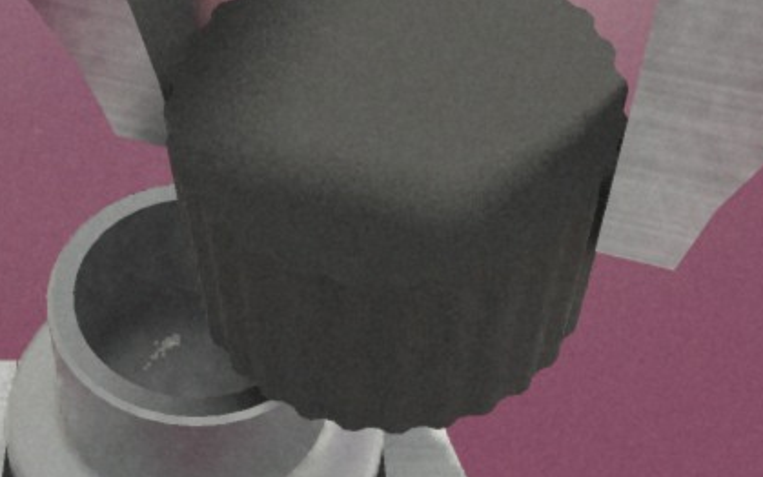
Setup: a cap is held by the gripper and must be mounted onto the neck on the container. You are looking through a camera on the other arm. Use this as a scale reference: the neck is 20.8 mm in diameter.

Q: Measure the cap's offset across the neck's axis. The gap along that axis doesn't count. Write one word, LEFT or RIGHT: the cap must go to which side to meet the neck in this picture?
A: LEFT

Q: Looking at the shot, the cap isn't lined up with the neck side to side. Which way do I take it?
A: Left

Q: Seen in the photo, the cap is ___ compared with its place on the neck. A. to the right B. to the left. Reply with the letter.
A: A

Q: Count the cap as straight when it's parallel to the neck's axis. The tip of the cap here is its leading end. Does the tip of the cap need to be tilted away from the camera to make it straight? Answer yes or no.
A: no

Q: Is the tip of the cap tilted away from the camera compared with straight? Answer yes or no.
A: yes

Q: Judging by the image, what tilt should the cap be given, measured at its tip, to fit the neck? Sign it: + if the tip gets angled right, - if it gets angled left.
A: -7°

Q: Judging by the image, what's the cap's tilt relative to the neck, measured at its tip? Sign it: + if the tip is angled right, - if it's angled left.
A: 7°

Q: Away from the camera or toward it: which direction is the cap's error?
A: Away from the camera.
